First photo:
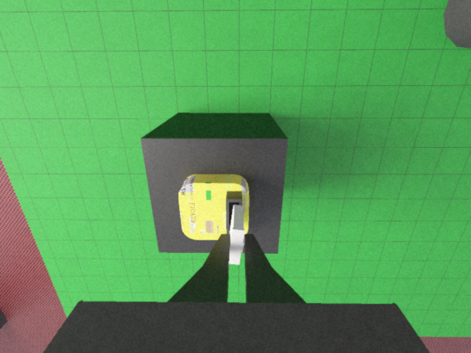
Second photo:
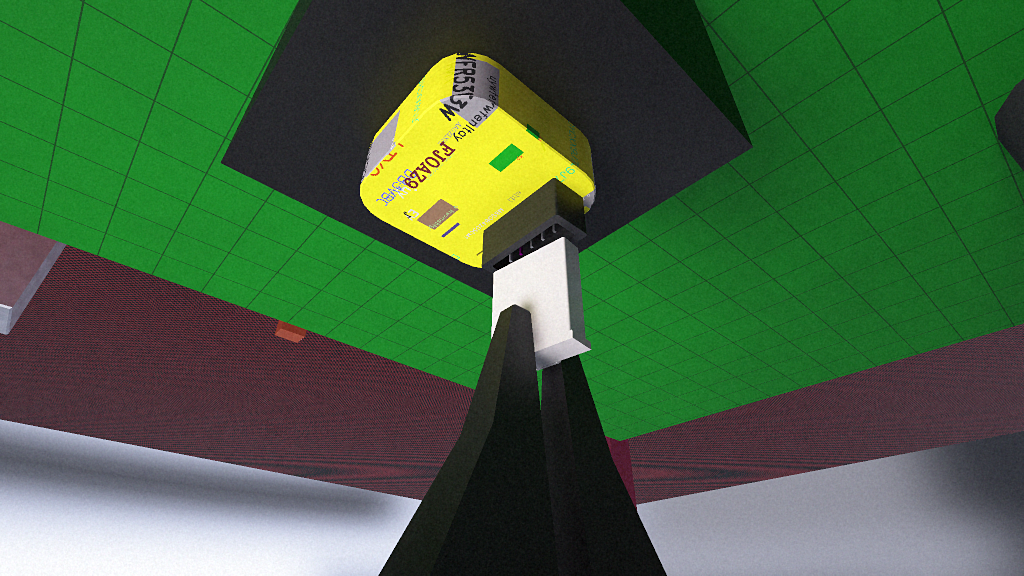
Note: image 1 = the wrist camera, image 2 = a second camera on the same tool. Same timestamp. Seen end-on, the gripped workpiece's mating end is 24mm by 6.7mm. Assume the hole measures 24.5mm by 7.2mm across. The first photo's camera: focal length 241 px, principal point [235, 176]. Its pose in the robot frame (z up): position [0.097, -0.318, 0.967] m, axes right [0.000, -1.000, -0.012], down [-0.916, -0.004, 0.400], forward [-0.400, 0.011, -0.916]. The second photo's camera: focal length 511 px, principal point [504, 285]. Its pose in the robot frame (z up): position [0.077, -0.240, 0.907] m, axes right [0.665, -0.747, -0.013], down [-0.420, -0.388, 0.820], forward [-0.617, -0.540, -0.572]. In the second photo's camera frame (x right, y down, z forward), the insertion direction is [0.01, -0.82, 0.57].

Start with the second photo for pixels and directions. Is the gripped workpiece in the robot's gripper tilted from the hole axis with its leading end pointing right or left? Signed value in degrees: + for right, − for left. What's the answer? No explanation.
0
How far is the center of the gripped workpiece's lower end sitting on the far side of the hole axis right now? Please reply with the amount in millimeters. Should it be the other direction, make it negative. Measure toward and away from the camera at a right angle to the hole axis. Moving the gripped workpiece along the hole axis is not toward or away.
1.8
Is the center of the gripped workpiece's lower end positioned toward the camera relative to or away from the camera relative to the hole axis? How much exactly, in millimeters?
Away, 1.8 mm
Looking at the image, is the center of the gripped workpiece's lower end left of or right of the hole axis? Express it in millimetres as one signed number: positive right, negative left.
0.6
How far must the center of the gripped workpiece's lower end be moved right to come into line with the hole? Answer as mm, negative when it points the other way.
-0.6
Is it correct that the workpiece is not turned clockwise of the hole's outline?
No
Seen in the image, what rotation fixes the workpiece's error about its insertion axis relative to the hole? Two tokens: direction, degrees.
anticlockwise 7
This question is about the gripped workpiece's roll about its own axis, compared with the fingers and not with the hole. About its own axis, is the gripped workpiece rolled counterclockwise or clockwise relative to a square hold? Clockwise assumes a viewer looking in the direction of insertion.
Clockwise
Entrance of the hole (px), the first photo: [234, 217]
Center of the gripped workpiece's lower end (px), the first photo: [236, 219]
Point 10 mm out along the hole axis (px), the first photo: [233, 225]
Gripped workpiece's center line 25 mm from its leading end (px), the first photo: [235, 242]
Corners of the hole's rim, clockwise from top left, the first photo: [228, 202], [239, 202], [239, 231], [229, 231]
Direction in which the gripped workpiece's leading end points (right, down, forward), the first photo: [0.02, -0.40, 0.92]
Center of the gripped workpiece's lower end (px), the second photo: [534, 260]
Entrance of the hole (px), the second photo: [531, 251]
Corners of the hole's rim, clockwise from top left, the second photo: [491, 266], [556, 222], [575, 235], [510, 277]
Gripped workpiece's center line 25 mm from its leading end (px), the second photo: [536, 343]
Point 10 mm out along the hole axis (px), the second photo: [532, 282]
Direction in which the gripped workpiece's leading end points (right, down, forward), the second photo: [0.02, -0.82, 0.57]
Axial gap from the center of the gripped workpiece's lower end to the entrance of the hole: 1.6 mm
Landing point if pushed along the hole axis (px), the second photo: [534, 255]
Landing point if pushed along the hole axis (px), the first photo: [236, 218]
